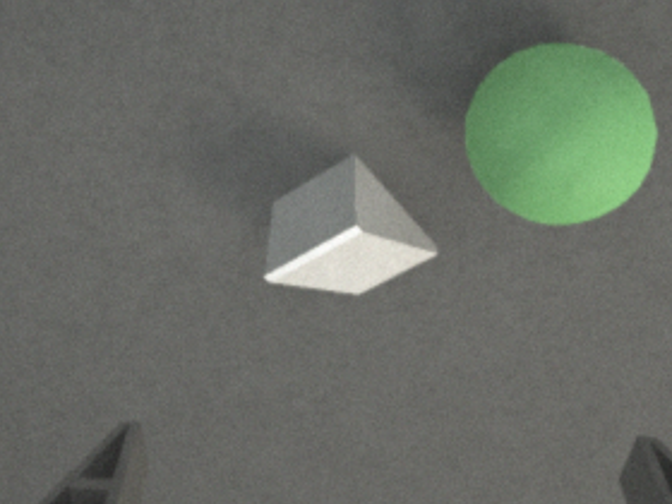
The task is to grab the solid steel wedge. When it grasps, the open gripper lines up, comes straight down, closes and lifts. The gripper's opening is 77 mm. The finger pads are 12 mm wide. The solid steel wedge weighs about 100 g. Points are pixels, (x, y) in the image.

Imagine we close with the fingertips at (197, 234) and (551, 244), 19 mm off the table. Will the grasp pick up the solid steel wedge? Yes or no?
No
